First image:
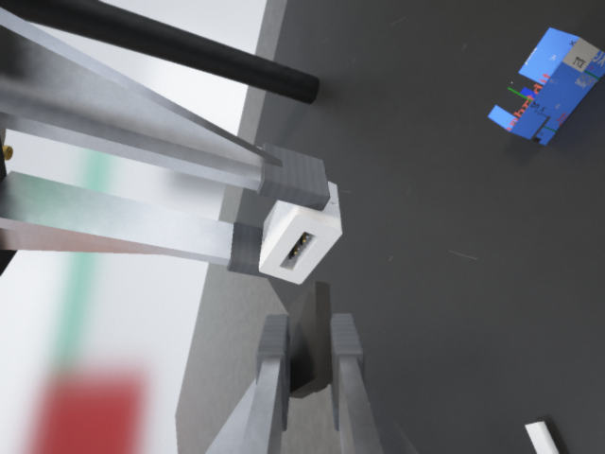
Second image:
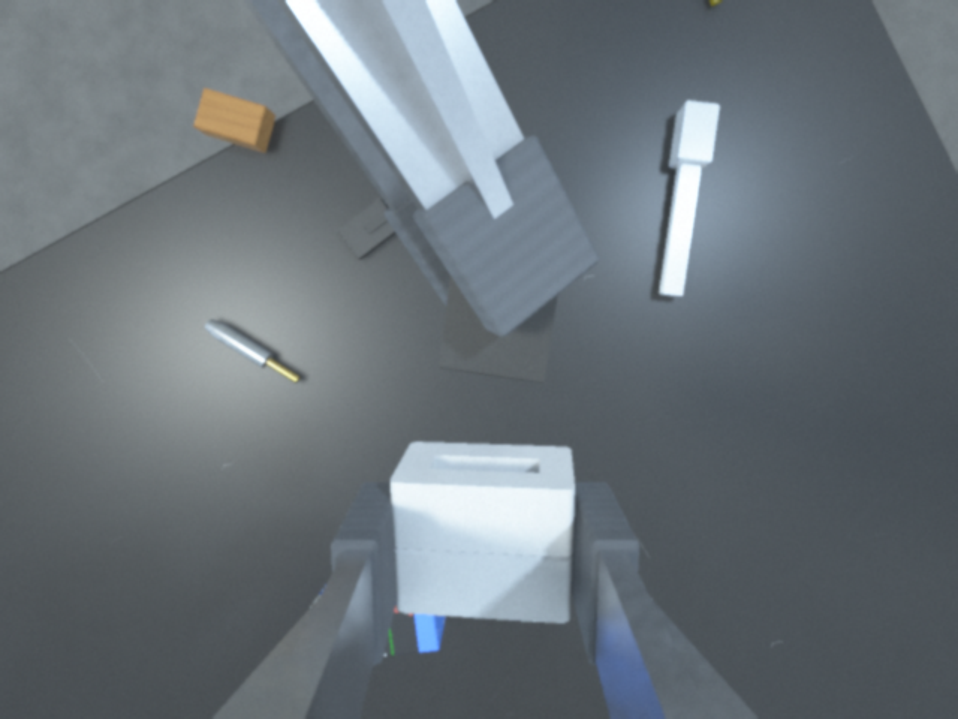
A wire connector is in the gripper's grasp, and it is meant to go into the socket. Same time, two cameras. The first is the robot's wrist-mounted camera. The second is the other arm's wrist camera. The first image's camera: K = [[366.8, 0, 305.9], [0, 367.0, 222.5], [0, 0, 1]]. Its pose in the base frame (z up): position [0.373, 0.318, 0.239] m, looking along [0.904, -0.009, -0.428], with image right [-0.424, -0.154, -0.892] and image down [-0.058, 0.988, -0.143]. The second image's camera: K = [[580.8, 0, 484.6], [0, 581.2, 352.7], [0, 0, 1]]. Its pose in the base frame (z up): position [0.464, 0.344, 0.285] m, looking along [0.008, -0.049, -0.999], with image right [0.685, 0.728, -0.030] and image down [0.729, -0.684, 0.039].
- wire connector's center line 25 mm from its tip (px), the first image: (309, 385)
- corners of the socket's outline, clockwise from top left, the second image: (435, 455), (539, 459), (539, 473), (429, 468)
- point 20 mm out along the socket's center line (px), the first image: (298, 305)
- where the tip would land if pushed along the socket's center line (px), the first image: (307, 257)
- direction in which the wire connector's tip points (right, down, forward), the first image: [-0.01, -0.78, 0.63]
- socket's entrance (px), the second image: (485, 463)
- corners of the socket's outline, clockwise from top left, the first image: (304, 231), (319, 237), (293, 271), (279, 266)
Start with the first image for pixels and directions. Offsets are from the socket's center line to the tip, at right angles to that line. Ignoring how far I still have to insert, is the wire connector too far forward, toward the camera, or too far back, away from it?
It's too far back.
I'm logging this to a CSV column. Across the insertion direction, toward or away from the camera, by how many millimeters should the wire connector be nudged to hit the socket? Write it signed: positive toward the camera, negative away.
2.4
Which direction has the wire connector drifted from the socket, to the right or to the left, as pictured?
It has drifted to the right.
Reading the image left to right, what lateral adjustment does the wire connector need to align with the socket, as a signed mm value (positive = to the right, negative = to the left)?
-2.9 mm
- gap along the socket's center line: 14.5 mm
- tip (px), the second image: (491, 373)
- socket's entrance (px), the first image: (298, 252)
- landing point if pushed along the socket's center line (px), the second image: (492, 454)
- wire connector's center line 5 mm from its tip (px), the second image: (496, 343)
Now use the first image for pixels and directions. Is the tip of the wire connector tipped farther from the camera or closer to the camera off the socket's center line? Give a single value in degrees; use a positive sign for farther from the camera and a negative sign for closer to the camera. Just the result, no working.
-9
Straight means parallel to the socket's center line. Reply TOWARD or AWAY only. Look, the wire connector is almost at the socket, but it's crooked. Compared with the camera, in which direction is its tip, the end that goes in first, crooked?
TOWARD
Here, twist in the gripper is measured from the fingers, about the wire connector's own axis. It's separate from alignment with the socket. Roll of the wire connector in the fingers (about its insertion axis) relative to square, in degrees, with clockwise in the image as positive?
27°
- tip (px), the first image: (308, 294)
